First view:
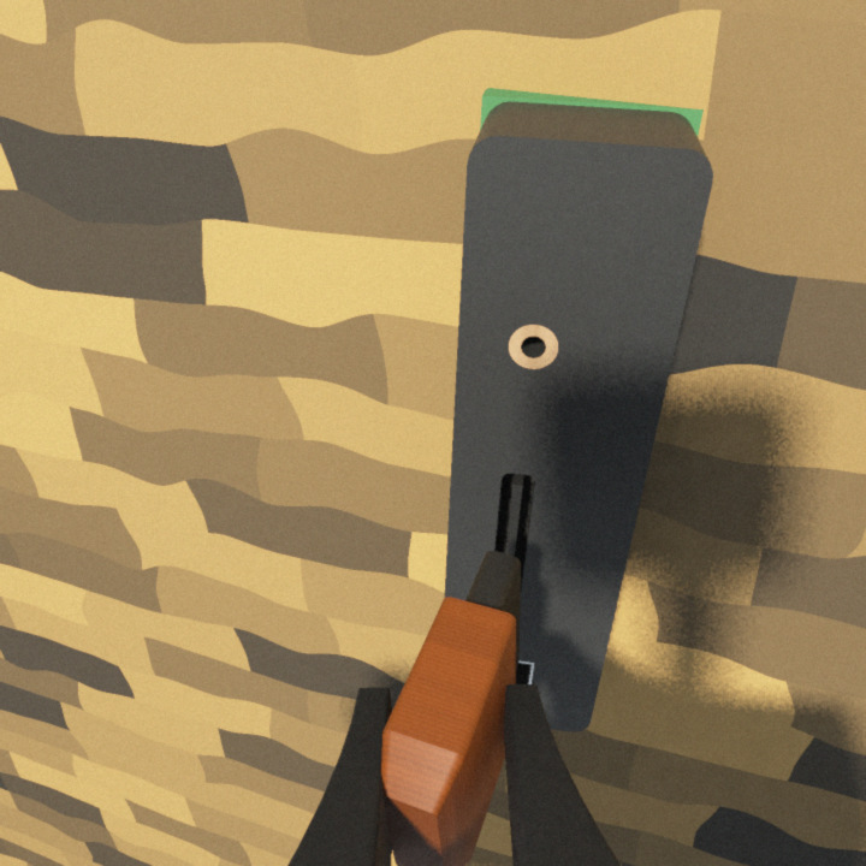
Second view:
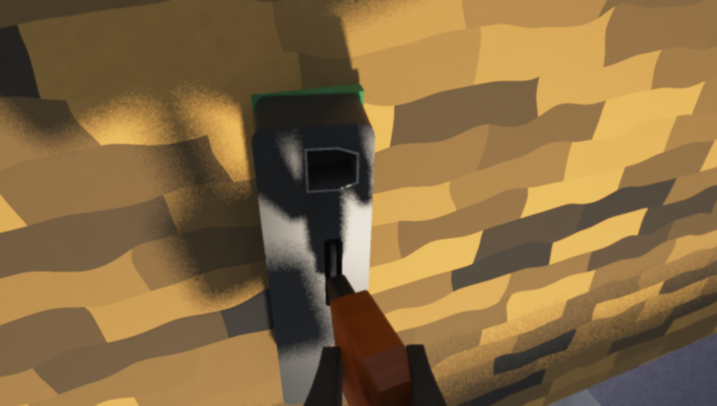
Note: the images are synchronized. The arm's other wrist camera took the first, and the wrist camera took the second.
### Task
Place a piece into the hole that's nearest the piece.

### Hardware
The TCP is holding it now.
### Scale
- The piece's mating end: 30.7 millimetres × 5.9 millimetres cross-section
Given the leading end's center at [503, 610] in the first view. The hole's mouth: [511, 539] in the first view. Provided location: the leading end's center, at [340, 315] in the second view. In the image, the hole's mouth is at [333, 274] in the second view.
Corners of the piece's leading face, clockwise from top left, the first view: [485, 547], [521, 556], [519, 666], [488, 657]
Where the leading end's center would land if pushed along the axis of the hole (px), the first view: [511, 538]

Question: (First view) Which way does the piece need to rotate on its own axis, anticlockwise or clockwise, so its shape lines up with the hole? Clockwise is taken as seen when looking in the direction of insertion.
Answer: Clockwise
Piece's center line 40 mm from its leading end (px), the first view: [415, 840]
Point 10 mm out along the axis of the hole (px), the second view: [337, 295]
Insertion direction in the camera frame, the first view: [0.15, -0.55, 0.82]
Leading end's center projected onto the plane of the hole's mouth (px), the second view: [333, 274]

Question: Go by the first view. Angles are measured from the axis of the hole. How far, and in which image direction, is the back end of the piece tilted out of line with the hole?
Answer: 12° to the left

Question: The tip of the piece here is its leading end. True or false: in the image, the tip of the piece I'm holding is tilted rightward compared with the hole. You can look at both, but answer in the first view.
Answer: True
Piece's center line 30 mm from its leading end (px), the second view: [379, 388]
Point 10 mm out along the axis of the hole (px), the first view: [507, 575]

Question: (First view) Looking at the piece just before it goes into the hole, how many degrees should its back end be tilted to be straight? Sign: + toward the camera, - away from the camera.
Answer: +9°

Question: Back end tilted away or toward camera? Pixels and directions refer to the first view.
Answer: away
